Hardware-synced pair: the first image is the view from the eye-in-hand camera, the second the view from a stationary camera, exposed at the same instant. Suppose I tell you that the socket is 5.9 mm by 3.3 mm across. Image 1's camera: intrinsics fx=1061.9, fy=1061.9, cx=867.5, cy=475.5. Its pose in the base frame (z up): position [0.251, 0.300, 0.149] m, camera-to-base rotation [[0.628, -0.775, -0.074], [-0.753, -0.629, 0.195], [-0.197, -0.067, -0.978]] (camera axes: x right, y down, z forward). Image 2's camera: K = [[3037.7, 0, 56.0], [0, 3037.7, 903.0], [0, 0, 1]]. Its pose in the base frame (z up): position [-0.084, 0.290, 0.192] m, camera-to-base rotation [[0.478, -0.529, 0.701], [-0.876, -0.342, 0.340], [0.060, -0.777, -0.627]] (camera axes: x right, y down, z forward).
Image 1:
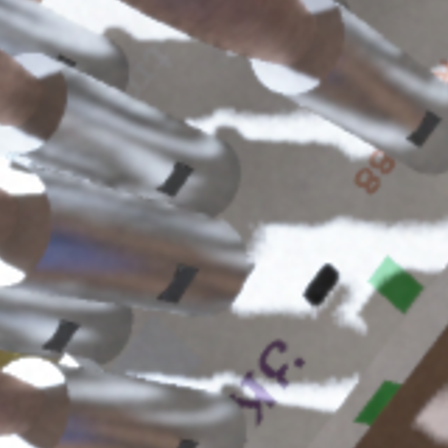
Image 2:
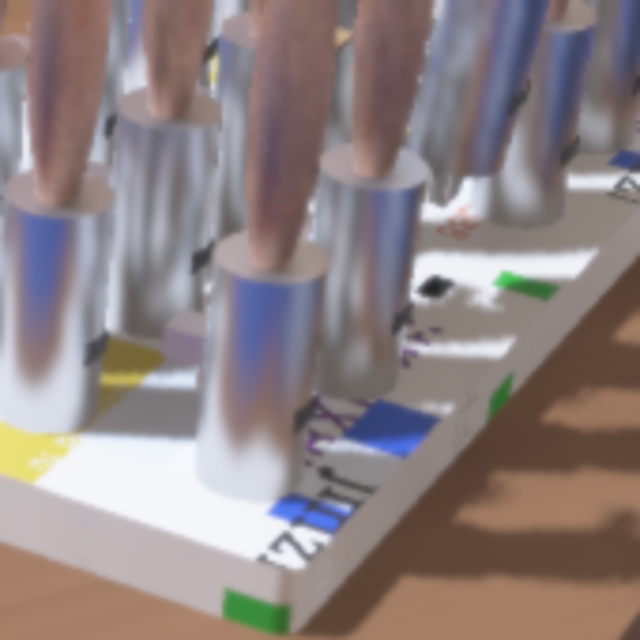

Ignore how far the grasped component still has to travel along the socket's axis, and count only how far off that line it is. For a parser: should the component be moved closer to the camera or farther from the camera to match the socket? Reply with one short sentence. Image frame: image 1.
It should be moved closer to the camera.
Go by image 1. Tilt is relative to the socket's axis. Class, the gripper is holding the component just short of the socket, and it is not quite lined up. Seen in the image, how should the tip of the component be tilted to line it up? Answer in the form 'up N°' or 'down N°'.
down 4°
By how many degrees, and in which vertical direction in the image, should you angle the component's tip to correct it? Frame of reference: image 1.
4° down
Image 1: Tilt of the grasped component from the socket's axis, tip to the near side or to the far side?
Far side
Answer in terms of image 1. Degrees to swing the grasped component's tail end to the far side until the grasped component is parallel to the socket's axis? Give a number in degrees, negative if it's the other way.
5
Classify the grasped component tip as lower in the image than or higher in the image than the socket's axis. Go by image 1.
Lower
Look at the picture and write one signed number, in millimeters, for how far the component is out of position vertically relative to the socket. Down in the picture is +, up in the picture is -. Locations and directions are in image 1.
+1.9 mm
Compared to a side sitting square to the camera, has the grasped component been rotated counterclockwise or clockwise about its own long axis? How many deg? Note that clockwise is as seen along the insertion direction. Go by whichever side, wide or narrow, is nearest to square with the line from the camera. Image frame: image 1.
Clockwise, 25°
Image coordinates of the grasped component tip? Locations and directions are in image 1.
(239, 274)
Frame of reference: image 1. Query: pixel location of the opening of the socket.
(321, 285)
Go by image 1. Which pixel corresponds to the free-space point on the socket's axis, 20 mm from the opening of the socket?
(193, 240)
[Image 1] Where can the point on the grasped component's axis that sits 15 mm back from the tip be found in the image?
(134, 251)
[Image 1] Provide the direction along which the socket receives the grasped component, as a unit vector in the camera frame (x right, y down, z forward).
[0.20, 0.07, 0.98]
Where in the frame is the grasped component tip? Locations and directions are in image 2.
(443, 196)
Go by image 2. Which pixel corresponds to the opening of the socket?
(435, 287)
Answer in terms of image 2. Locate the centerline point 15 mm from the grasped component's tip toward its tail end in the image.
(475, 74)
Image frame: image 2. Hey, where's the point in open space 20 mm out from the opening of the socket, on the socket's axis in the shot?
(460, 122)
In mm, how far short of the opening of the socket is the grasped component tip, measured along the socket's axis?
12.0 mm
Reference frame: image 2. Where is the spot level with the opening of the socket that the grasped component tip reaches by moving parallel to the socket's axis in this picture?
(428, 294)
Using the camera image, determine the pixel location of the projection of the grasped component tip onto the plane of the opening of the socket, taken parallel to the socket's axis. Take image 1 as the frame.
(312, 297)
